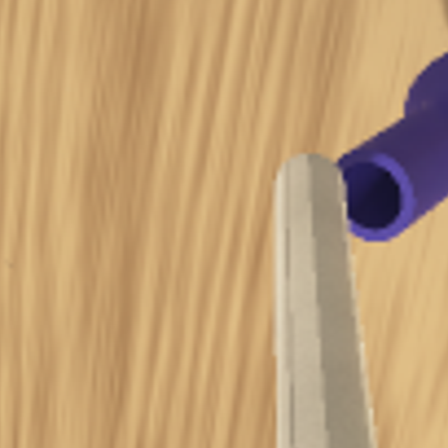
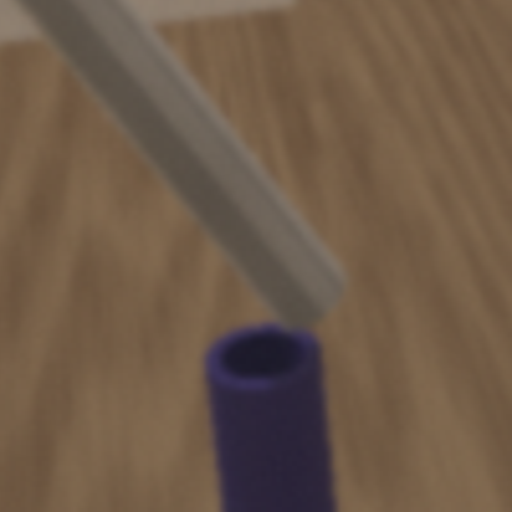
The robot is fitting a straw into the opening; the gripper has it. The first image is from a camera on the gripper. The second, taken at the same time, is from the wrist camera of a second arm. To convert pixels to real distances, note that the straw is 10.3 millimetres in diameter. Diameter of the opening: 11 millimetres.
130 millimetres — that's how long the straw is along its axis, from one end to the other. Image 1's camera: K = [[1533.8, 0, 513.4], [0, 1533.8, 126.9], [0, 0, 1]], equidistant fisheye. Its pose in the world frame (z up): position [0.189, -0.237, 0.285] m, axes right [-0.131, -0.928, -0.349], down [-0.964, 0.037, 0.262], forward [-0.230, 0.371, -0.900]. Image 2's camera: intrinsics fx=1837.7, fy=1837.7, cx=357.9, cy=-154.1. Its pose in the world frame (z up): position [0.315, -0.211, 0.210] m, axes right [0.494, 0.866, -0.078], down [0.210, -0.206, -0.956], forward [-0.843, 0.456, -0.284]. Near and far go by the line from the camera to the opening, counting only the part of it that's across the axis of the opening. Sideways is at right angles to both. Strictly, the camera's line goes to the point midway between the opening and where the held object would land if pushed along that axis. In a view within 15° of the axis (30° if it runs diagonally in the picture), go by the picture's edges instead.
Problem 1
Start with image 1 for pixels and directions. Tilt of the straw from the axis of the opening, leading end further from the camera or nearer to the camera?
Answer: Further

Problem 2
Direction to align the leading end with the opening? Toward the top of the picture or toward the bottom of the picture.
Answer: Down

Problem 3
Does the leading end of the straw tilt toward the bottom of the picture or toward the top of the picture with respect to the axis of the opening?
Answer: Up
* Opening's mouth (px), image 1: (369, 195)
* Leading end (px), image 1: (309, 185)
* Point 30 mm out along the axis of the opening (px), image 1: (275, 261)
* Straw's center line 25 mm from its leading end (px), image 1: (313, 248)
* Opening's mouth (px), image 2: (263, 355)
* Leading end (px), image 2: (311, 297)
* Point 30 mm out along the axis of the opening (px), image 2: (240, 138)
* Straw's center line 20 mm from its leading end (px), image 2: (222, 186)
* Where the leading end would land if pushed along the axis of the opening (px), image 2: (317, 356)
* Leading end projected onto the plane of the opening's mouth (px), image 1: (334, 169)
